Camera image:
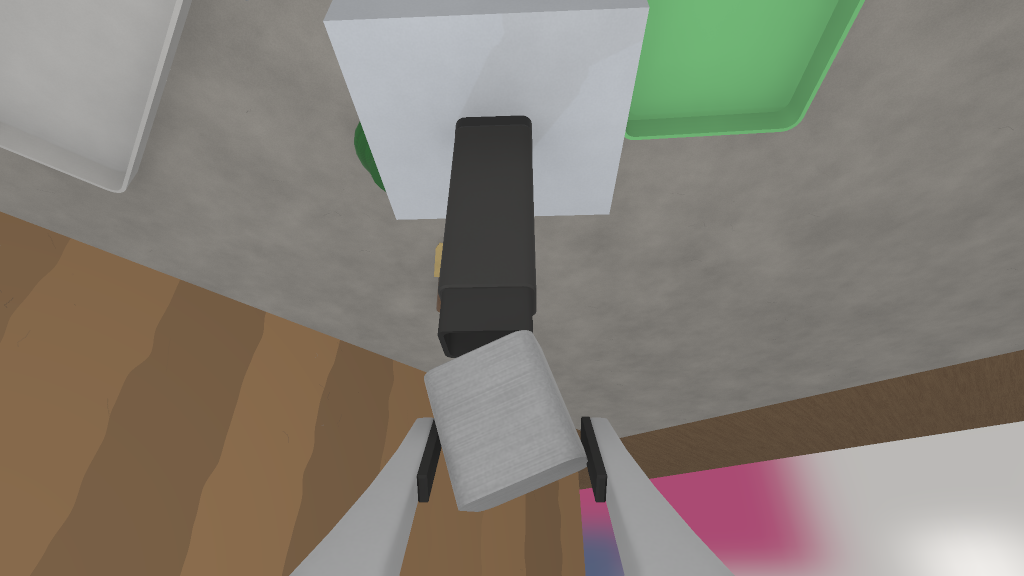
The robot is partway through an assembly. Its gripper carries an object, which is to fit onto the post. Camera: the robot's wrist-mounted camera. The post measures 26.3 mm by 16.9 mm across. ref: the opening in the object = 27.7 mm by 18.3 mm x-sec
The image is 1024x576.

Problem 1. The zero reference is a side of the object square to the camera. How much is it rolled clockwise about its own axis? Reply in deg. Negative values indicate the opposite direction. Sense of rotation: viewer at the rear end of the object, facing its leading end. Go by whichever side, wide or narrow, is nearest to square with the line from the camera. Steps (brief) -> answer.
Across its leading end, its midline runs from (434,385) to (536,339)
Square to the camera, that would run from (430,382) to (538,343)
So it's rolled about 11° counterclockwise
Final answer: -11

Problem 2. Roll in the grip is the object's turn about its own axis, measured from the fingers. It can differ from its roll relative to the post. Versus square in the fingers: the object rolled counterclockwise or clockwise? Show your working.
Across its leading end, its midline runs from (434,385) to (536,339)
Square in the fingers, that would run from (429,380) to (537,345)
So it's rolled about 15° counterclockwise
Final answer: Counterclockwise

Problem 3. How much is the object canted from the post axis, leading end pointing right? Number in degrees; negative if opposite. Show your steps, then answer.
Leading end at (485,362)
30 mm back along its center line: (523,474)
If it were straight, that would be at (480,481)
The difference has a component of 43.0 px right
At about 4.25 px/mm, that's 43.0 / 4.25 = 10.1 mm
Its rear end leans asin(10.1 / 30) = 20° that way, so its leading end points left
Final answer: -20

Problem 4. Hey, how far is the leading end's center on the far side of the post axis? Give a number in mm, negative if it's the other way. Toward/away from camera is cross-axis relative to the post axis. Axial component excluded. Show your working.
Leading end at (485,362), post at (487,344)
Gap along the axis ≈ 7.2 mm
Pushed straight on, it lands at (486,339)
Its miss has a component of 5.8 px closer to the camera
Scale that way ≈ 1.62 px/mm
Offset = 5.8 / 1.62 = 3.6 mm
Final answer: -3.6

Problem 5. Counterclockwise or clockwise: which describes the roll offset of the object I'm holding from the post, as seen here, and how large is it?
Counterclockwise, 13°.

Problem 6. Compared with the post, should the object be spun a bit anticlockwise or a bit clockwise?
clockwise

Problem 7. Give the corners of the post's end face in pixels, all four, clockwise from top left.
(435,331), (533,329), (533,357), (446,358)

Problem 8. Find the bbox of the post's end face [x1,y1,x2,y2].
[435, 329, 533, 358]

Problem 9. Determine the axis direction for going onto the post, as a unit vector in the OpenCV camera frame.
[0.00, -0.83, 0.55]

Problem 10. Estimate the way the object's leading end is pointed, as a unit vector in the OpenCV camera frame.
[-0.33, -0.80, 0.50]
